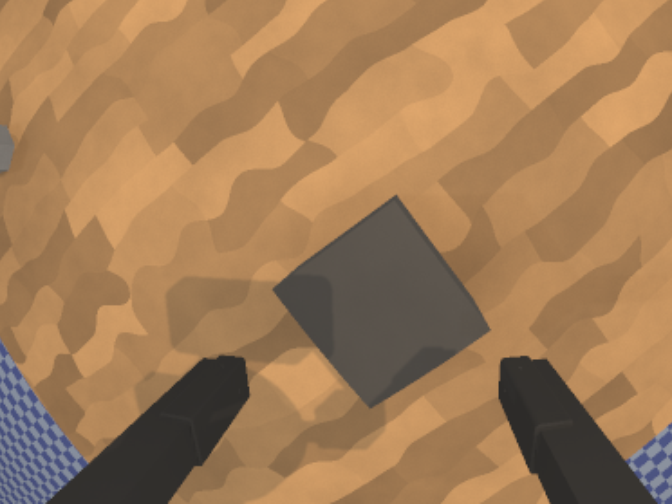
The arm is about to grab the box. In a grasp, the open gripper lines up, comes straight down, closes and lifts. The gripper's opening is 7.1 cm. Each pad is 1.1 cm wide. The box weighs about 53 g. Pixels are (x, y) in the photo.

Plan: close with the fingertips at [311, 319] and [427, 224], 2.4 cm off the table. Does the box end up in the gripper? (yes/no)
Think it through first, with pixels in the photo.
Way in: clear.
The fingers overlap it by 2.6 cm from their tips.
Width at the pads: 6.3 cm
Once gripped, the pads press on it head-on.
Weight: about 53 g
Center of mass: [383, 296], 1.2 cm horizontally from the middle of where it's gripped
The pads can hold that.
Answer: yes
